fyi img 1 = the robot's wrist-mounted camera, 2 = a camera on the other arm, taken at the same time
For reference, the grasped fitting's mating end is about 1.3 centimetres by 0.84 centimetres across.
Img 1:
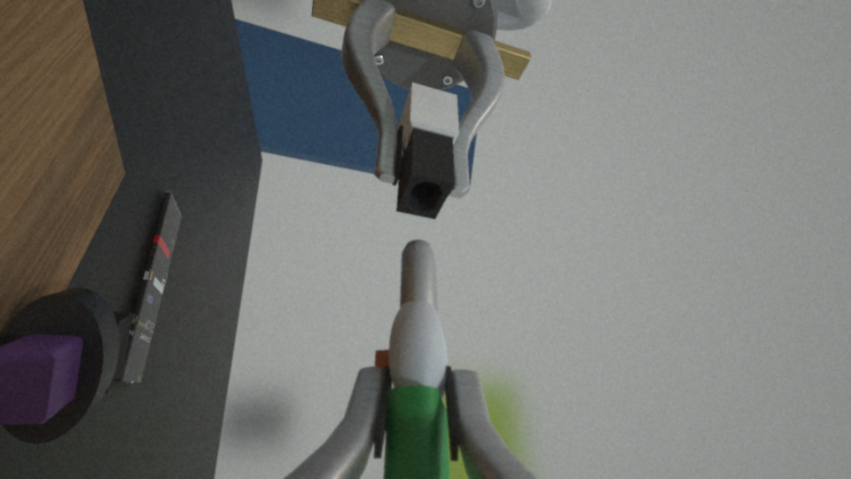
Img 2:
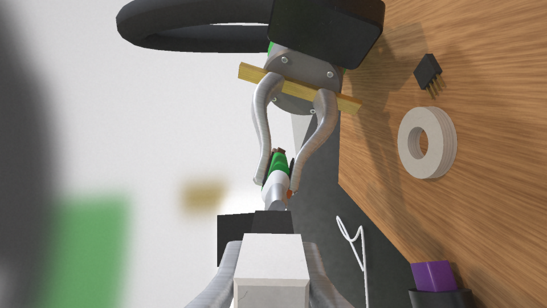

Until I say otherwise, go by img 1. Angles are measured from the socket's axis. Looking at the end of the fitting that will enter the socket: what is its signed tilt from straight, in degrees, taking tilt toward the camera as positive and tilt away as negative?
-2°

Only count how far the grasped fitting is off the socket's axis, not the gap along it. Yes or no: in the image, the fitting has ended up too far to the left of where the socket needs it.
Yes

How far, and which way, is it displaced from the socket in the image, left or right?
1 mm left

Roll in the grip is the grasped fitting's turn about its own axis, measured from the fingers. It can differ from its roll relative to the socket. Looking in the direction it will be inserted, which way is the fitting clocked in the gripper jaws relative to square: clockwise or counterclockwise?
Counterclockwise

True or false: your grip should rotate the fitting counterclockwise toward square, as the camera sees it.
False

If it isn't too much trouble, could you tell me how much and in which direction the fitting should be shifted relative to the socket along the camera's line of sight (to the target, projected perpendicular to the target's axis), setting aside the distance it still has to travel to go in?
1 mm away from the camera

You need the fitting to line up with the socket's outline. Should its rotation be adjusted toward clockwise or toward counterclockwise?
It should be adjusted toward clockwise.
